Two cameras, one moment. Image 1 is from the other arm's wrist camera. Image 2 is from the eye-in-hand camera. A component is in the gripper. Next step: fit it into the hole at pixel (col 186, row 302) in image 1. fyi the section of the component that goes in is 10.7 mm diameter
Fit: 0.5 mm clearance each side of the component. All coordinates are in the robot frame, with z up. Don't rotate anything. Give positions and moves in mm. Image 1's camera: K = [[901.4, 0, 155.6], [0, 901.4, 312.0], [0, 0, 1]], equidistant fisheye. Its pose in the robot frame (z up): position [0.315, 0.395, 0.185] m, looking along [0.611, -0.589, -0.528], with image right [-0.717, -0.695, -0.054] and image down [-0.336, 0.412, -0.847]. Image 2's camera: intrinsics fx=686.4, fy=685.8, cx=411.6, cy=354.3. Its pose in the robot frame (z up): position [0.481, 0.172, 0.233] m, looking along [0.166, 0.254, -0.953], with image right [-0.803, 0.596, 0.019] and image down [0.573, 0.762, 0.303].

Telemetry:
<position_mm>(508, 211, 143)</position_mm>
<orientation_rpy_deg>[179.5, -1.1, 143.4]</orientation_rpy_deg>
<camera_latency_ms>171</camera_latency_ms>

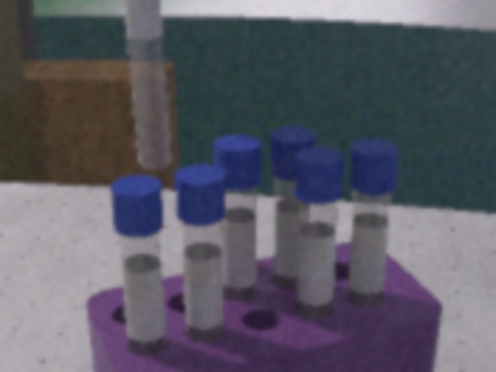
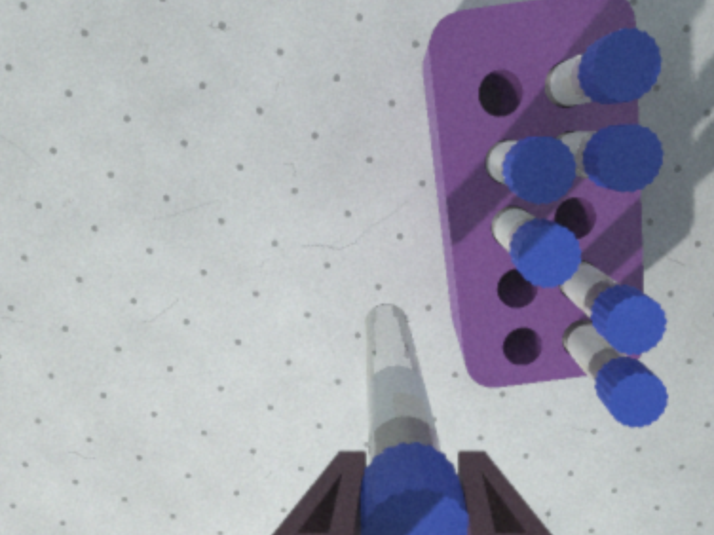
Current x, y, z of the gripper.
(508, 211, 143)

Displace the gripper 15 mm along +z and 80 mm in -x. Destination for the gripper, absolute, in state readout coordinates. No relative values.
(428, 211, 158)
